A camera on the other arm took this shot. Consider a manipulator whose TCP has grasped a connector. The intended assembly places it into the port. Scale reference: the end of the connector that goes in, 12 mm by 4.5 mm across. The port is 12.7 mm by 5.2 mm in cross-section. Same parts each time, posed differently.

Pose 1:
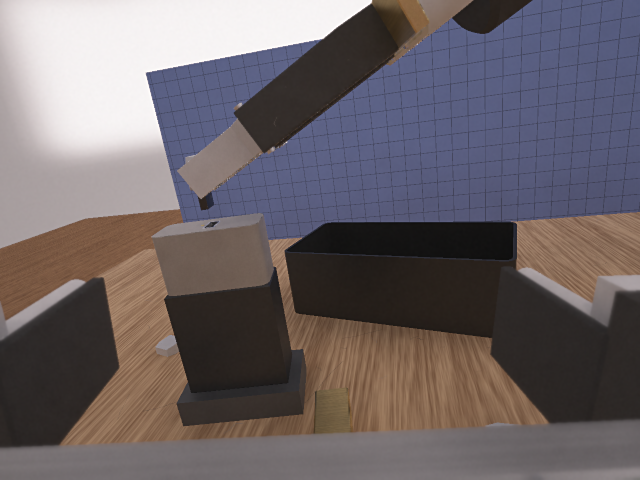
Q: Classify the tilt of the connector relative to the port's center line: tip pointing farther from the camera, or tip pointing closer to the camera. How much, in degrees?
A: 0 degrees

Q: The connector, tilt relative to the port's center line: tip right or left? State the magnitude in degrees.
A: 0 degrees

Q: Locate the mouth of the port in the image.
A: (211, 224)

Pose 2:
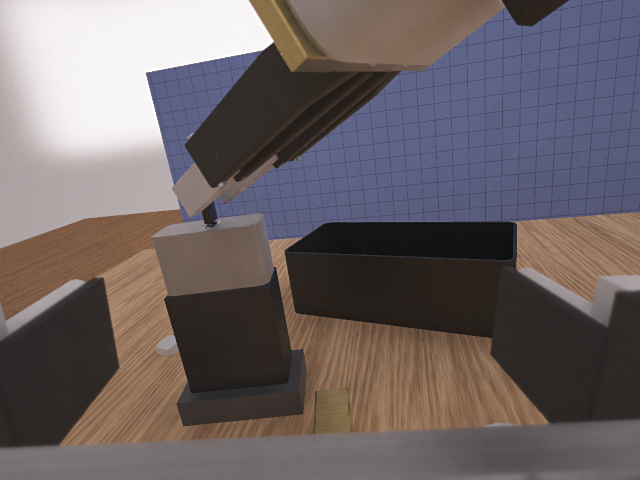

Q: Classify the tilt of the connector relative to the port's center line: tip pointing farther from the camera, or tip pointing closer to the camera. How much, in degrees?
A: 0 degrees

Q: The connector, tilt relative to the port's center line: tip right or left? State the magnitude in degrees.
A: 0 degrees

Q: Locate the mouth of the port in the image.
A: (211, 224)

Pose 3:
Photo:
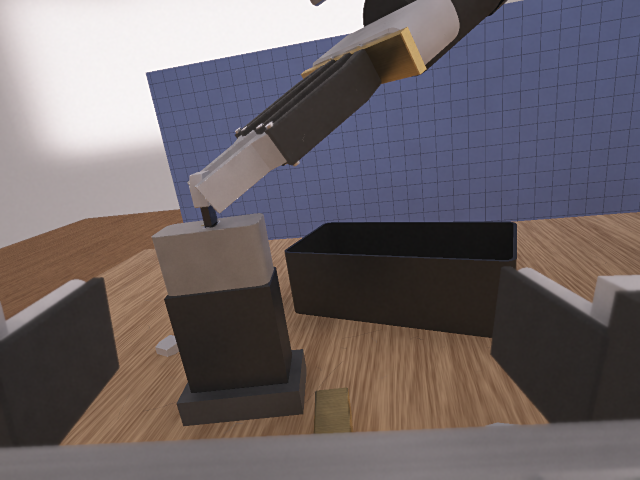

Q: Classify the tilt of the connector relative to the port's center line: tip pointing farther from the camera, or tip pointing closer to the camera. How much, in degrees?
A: 0 degrees

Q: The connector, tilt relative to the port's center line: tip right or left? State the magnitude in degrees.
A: 0 degrees

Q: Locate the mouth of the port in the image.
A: (211, 224)

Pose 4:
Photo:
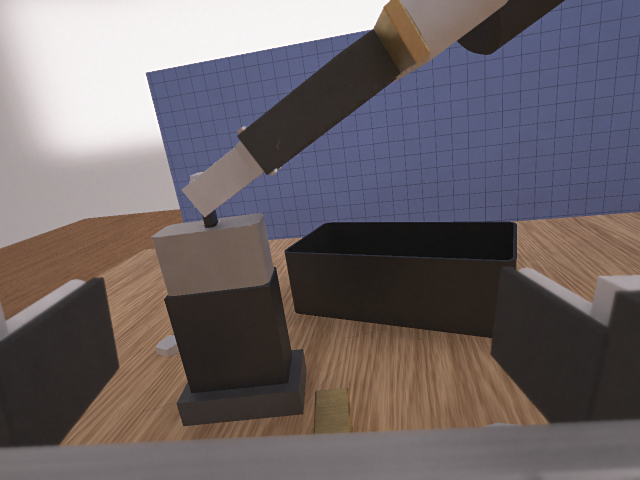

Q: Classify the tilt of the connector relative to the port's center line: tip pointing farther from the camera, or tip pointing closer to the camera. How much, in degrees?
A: 0 degrees

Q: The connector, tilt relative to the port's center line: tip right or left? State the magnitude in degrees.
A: 0 degrees

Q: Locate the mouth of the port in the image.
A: (211, 224)

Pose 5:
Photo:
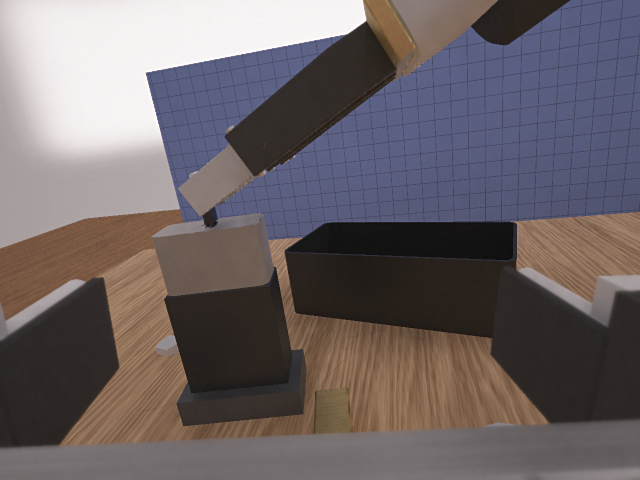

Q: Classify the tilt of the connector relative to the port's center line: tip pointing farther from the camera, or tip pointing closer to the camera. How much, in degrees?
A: 0 degrees

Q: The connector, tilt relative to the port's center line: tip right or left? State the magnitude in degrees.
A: 0 degrees

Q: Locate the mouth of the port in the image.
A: (211, 224)

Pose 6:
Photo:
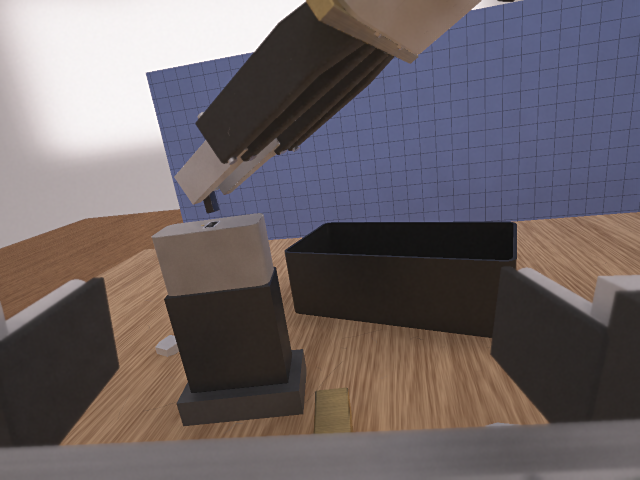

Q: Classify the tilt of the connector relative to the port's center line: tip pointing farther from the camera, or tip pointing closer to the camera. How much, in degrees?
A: 8 degrees closer

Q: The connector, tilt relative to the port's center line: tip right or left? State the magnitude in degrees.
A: 2 degrees right

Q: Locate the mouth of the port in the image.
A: (211, 224)

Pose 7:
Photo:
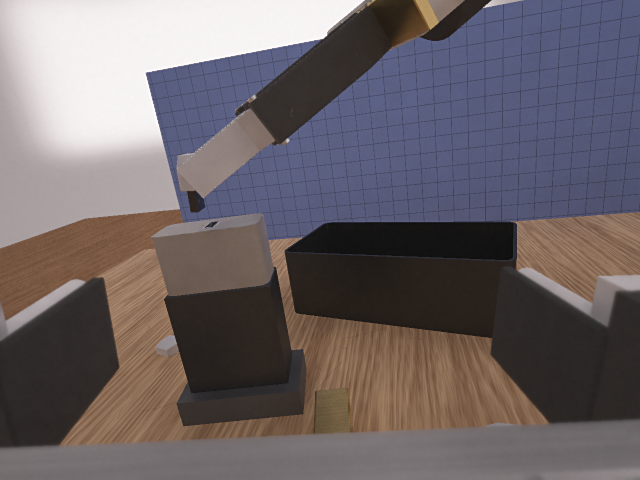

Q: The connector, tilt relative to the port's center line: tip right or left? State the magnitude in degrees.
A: 4 degrees left

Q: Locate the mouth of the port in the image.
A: (211, 224)

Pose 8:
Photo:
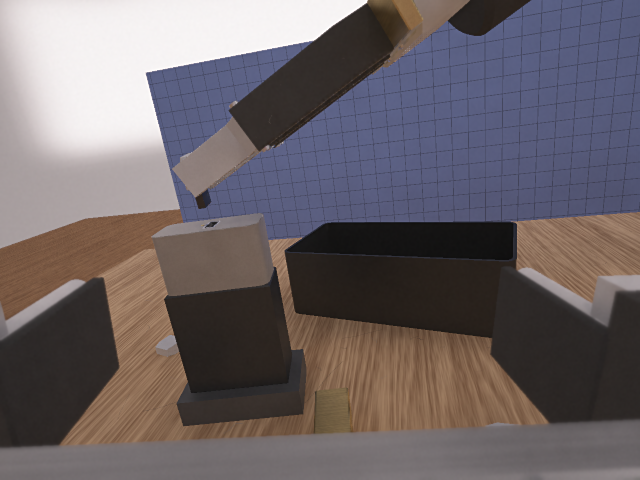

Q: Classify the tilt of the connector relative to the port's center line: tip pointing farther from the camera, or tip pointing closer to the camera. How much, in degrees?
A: 4 degrees farther

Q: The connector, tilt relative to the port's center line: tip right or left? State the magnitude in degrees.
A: 3 degrees right

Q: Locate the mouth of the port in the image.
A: (211, 224)
